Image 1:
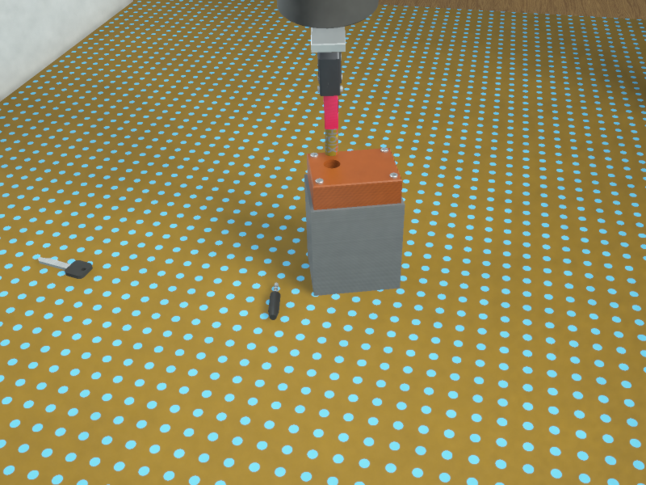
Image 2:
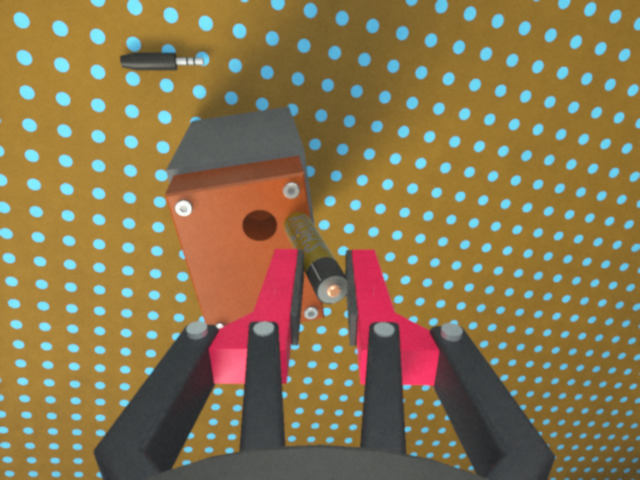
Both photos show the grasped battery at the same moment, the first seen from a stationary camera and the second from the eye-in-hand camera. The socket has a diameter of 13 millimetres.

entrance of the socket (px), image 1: (331, 163)
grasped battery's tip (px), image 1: (331, 153)
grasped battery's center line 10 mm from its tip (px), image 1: (331, 141)
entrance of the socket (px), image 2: (259, 225)
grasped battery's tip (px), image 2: (296, 224)
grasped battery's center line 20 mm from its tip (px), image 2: (311, 249)
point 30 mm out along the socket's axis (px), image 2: (261, 267)
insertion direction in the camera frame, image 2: [-0.13, -0.47, 0.87]
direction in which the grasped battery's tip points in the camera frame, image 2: [-0.29, -0.46, 0.84]
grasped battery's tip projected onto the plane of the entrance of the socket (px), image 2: (296, 223)
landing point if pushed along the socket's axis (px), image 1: (331, 154)
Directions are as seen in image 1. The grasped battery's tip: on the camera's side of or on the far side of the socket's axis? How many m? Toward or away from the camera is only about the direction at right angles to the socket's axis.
0.0138 m to the far side
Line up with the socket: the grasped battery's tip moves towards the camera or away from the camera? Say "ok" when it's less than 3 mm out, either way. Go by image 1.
towards
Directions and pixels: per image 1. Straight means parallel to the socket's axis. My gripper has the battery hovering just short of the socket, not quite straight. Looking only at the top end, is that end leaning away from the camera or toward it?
Away from the camera.
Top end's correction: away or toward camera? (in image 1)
toward
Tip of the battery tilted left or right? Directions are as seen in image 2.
Left
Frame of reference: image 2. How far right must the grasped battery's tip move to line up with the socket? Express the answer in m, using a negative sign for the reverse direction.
-0.0138
